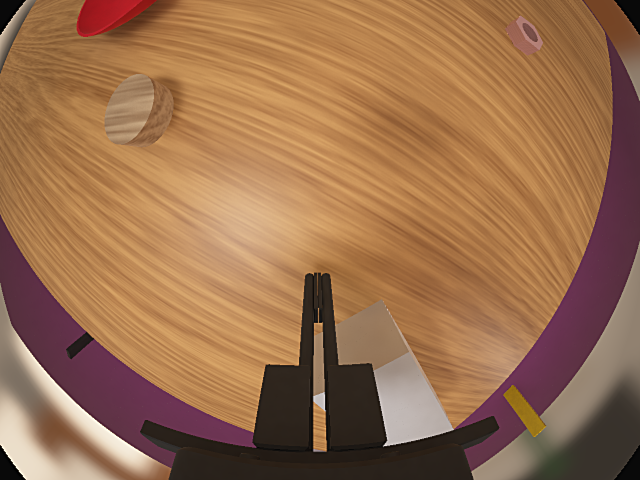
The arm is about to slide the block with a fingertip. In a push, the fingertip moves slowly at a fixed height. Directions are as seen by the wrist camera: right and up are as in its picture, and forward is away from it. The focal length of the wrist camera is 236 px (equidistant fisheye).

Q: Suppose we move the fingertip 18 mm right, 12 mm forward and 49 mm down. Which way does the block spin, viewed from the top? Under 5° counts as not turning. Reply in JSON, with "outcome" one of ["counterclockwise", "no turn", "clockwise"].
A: {"outcome": "no turn"}

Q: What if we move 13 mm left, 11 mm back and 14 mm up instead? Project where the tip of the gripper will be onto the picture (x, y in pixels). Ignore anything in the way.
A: (293, 256)

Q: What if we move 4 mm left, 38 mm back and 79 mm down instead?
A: (311, 428)

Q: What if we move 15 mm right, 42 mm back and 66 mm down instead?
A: (348, 416)
